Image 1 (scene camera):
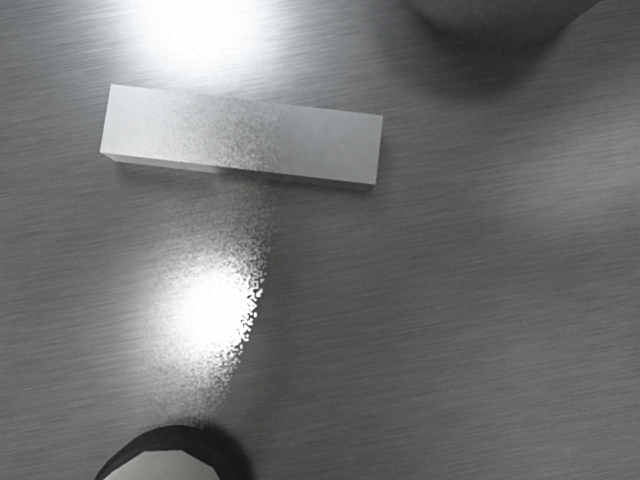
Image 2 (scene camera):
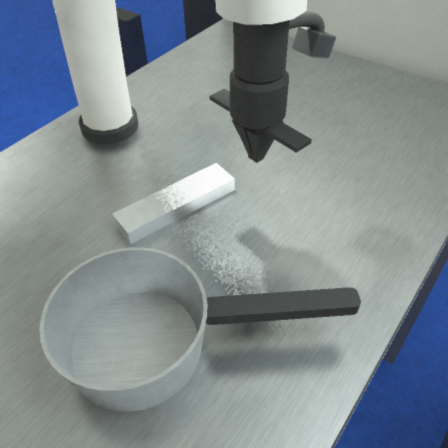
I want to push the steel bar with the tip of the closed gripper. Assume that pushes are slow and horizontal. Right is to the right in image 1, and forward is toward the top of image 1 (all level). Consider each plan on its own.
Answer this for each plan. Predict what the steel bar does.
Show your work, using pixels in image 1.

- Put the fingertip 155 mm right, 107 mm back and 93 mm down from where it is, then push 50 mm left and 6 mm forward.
Center of mass: (244, 139)
Path: (423, 162) to (338, 152)
Looking along the push, its line passes 2 mm left of the center of mass.
That leaves almost no lever to turn it.
Answer: It slides along with almost no turn.

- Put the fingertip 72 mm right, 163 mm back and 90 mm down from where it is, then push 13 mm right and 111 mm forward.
Center of mass: (244, 139)
Path: (282, 256) to (304, 69)
Looking along the push, its line passes 31 mm right of the center of mass.
Pushing on the right turns it counterclockwise.
Answer: It slides, and turns counterclockwise by about 45° (seen from above).
